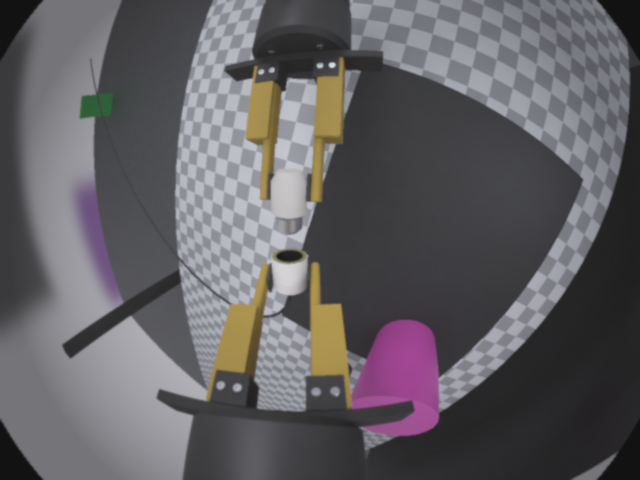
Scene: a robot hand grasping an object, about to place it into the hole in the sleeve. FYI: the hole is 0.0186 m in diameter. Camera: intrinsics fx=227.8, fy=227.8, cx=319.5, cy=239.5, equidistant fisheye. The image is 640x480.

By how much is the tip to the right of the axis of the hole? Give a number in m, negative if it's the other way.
+0.0002

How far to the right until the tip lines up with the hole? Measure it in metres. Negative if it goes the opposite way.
-0.0002

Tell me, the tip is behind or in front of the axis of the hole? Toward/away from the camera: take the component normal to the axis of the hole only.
Behind

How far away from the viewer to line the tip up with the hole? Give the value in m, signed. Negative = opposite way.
-0.0099

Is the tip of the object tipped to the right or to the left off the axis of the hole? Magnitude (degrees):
Left, 0.5°

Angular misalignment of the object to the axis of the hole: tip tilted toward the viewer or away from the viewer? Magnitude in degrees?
Away, 5.4°

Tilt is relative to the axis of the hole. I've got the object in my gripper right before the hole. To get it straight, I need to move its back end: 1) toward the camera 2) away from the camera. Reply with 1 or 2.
2
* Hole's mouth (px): (289, 255)
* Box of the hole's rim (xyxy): [275, 250, 303, 262]
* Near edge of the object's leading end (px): (289, 234)
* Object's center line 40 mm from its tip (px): (289, 173)
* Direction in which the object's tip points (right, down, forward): [-0.05, 0.88, 0.47]
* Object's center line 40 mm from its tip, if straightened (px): (288, 172)
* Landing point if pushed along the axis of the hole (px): (289, 249)
